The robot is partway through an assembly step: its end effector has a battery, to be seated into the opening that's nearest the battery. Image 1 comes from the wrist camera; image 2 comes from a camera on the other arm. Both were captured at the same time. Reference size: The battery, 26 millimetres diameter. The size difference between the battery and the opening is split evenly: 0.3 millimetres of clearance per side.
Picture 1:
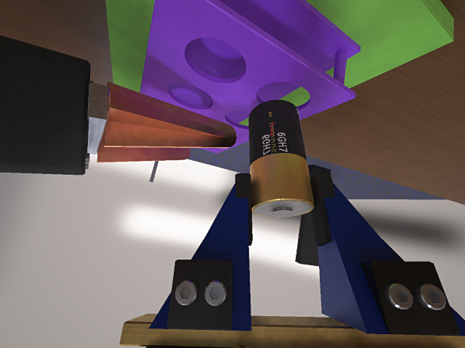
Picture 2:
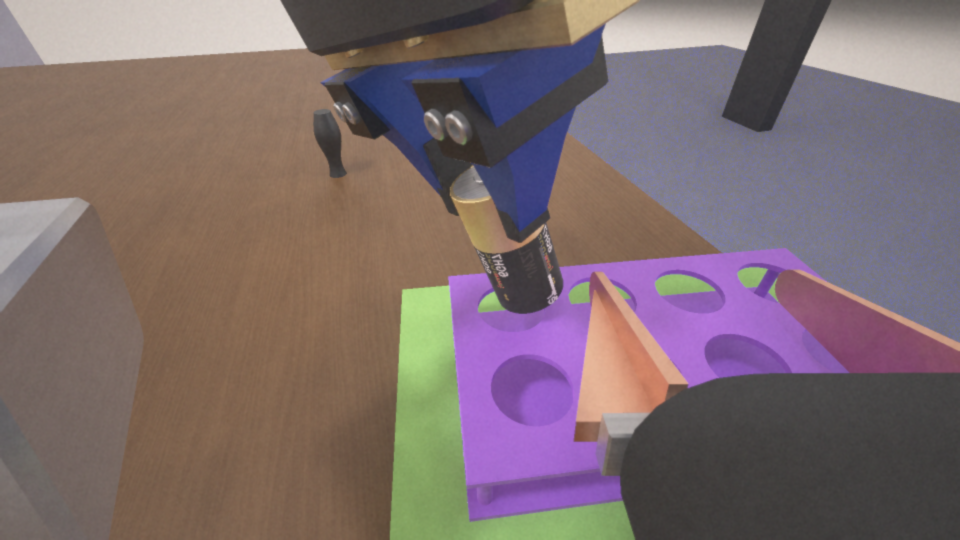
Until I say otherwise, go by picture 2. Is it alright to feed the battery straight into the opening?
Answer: No. Tilt the battery's back end 19° right and 3° away from the camera, pivoting on its leading end. Move the battery 6.7 mm left and 3.2 mm towards the camera. Then slide it straight in.
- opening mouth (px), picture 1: (282, 98)
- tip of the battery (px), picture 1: (273, 117)
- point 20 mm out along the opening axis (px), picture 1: (276, 136)
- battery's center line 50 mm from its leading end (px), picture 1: (281, 209)
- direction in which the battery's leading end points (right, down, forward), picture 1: [0.01, -0.90, 0.45]
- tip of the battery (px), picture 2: (530, 288)
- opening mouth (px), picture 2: (511, 306)
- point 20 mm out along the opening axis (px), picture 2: (513, 267)
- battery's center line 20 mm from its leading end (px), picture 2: (515, 249)
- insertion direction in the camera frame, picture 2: [0.01, 0.77, 0.64]
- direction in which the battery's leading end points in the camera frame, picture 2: [0.34, 0.72, 0.61]
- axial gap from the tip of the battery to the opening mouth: 7.3 mm
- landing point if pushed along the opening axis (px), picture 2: (528, 302)
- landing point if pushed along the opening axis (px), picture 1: (275, 105)
